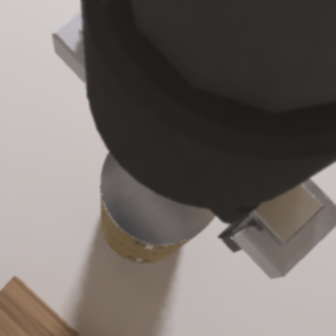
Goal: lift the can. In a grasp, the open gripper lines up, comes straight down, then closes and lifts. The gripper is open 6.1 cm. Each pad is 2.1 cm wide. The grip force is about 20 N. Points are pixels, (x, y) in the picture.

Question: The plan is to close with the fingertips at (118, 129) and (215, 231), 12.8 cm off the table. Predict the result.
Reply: It's held firmly, and lifts cleanly.
